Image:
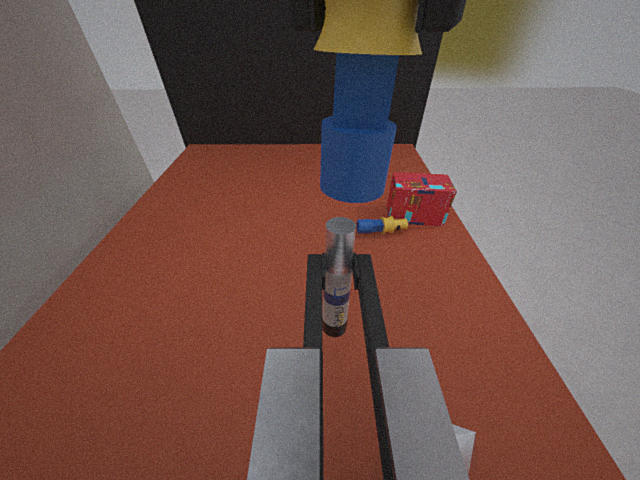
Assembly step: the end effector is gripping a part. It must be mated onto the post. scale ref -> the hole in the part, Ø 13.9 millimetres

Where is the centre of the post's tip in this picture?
[340, 225]
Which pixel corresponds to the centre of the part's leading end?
[351, 187]
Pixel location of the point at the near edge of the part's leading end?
[350, 203]
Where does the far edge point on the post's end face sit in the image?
[341, 216]
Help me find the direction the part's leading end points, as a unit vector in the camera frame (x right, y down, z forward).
[-0.03, 0.79, 0.61]
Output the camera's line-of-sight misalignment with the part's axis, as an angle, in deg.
64 degrees
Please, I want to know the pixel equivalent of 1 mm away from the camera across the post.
1.4
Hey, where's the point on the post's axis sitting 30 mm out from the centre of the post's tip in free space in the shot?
[345, 155]
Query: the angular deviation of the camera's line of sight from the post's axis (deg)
55 degrees
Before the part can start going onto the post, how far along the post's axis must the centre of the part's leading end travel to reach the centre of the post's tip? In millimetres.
21.0 mm
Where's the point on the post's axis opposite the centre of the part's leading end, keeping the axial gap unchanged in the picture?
[344, 178]
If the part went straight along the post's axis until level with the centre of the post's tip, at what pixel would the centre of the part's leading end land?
[347, 235]
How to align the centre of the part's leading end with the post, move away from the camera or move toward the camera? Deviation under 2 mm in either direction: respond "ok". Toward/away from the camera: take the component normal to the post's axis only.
away
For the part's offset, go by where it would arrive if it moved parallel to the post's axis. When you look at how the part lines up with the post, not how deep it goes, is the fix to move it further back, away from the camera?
Yes
